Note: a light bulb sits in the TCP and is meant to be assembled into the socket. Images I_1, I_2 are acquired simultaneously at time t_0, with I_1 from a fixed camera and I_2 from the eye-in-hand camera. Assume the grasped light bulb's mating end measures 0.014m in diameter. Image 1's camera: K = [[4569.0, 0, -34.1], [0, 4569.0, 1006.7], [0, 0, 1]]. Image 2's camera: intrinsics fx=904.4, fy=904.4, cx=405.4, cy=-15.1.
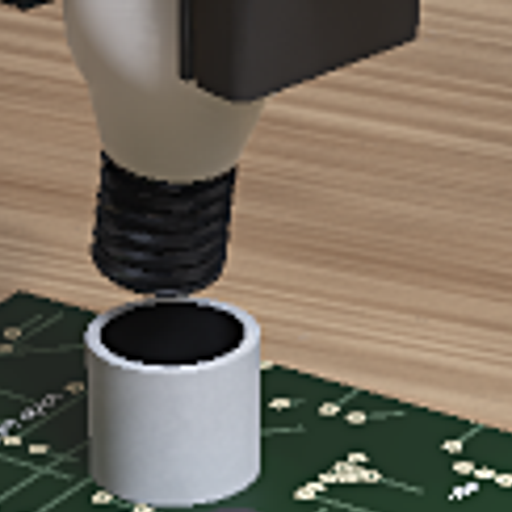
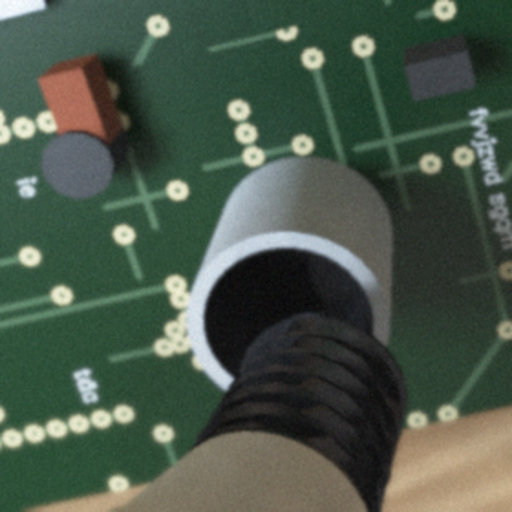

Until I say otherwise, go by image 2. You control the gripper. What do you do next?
Swing the light bulb's tail end 11 degrees to the right, pivoting on its leading end. Shift the light bulb 4.0 mm to the left and 0.7 mm nearer to the camera. Then guide it straight in.
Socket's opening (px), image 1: (172, 333)
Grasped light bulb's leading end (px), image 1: (157, 261)
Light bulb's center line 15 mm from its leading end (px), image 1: (172, 134)
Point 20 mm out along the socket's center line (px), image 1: (169, 149)
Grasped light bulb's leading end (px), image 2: (326, 385)
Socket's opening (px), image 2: (288, 324)
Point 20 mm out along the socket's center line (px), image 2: (249, 509)
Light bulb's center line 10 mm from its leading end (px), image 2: (287, 478)
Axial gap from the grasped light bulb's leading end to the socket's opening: 6.2 mm
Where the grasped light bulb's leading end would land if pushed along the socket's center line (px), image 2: (332, 338)
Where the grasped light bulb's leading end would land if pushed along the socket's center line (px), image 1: (158, 317)
